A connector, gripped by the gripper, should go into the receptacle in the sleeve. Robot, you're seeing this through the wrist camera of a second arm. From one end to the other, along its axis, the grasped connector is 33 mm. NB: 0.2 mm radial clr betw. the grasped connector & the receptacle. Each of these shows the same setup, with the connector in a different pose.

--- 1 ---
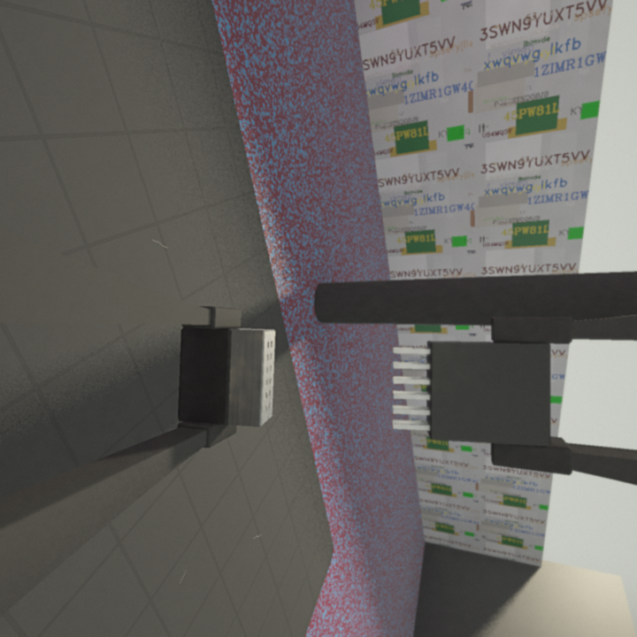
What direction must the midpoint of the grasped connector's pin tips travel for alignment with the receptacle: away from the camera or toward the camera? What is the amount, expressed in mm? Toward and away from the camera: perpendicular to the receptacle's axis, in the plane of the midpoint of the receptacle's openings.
away, 12.0 mm

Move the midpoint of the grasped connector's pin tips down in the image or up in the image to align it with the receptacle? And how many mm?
up, 1.1 mm

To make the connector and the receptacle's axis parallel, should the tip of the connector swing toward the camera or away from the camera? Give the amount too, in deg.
toward, 1 deg

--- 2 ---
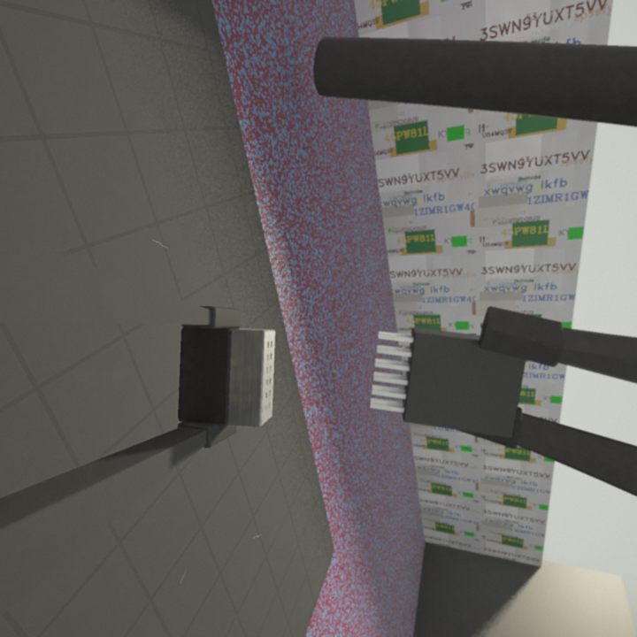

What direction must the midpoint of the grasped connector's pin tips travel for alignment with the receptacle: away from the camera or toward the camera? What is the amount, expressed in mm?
away, 8.6 mm

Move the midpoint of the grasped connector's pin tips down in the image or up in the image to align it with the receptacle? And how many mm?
down, 3.2 mm

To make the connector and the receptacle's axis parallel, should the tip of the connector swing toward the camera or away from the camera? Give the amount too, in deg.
away, 1 deg

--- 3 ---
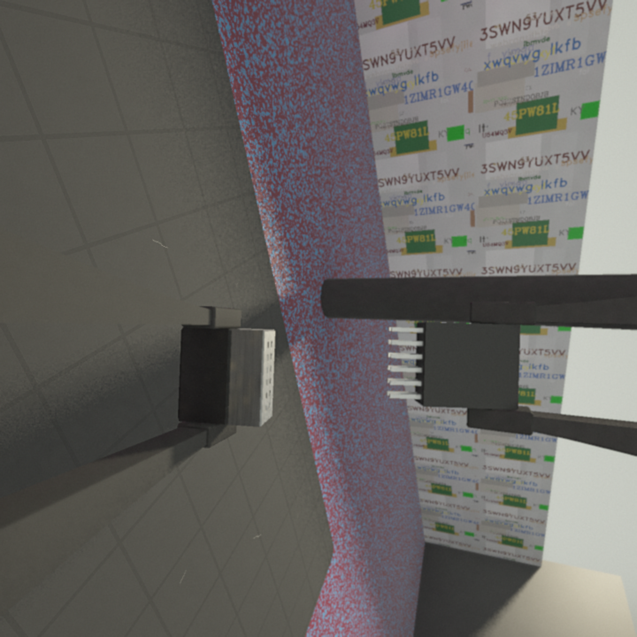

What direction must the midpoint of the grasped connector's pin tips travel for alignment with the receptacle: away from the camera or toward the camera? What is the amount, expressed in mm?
away, 0.9 mm

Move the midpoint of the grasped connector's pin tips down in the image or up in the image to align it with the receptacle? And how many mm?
down, 5.5 mm

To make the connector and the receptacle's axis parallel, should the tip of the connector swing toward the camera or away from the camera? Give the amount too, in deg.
away, 9 deg

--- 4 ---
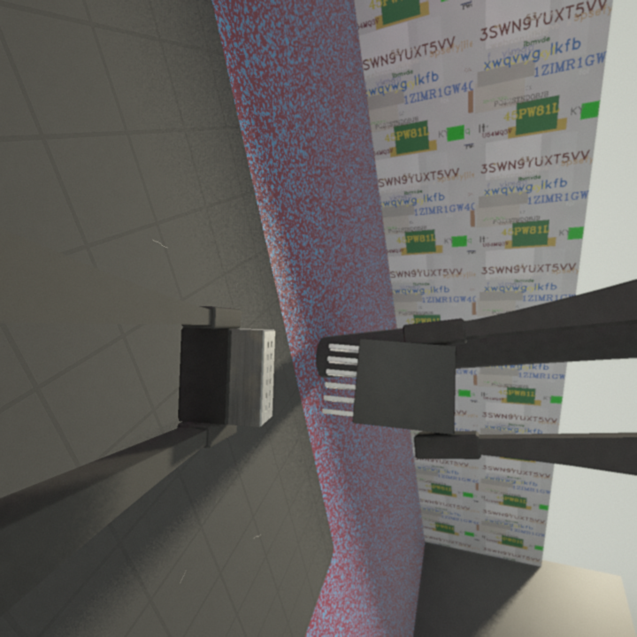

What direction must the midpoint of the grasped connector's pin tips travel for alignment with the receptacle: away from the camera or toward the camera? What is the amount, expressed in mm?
toward, 0.1 mm

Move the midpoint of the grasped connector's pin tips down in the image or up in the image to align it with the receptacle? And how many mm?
down, 0.1 mm

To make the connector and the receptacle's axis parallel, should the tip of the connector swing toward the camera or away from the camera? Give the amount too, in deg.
0 deg

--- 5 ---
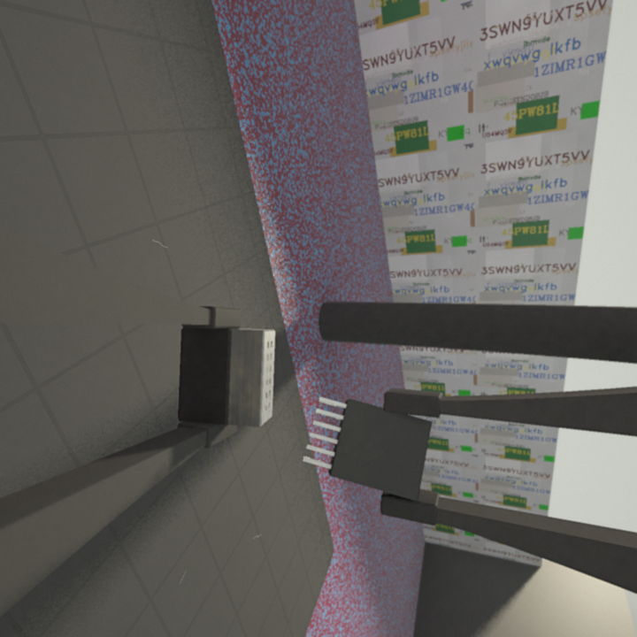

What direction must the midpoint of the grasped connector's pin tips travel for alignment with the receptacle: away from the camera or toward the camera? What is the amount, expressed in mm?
toward, 10.9 mm

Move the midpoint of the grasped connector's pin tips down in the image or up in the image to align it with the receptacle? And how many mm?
up, 14.0 mm

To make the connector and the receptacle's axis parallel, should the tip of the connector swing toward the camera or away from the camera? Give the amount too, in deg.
away, 9 deg

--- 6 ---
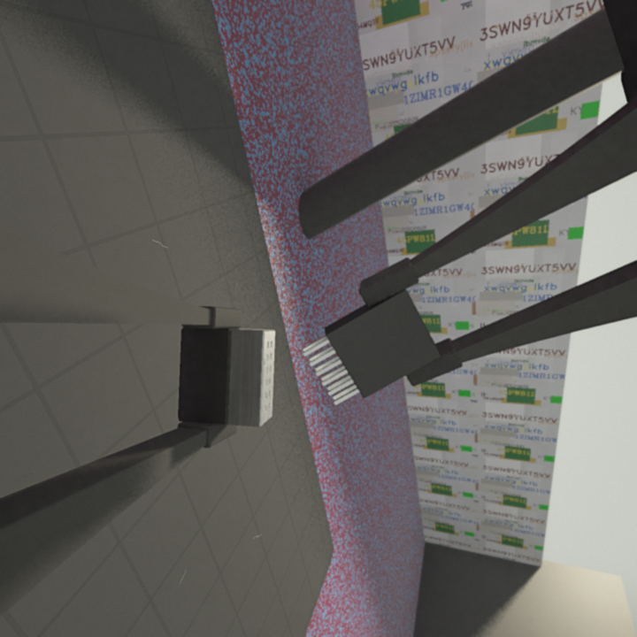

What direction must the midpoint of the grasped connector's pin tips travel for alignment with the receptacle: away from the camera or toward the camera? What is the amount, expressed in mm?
toward, 6.3 mm

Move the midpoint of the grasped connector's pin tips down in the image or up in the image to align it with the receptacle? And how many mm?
down, 0.5 mm

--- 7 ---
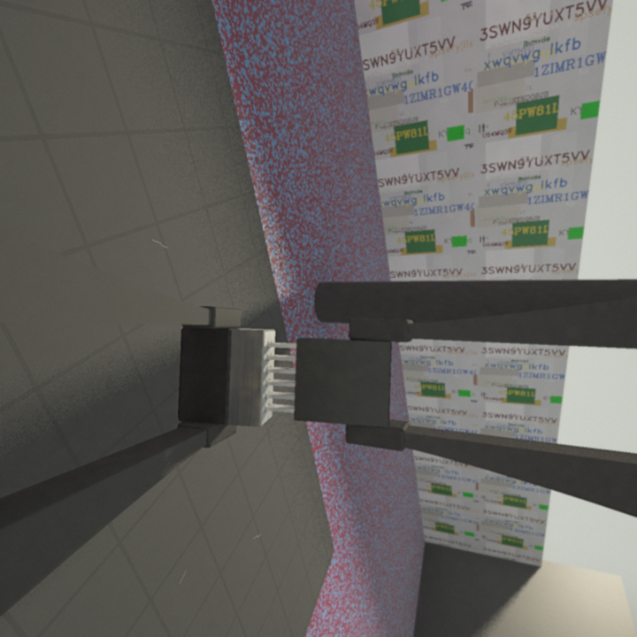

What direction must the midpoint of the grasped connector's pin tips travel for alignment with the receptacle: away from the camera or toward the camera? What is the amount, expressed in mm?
0.0 mm

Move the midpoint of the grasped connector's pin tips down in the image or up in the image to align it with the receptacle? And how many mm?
0.0 mm

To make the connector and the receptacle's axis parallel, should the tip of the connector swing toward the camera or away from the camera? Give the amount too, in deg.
0 deg
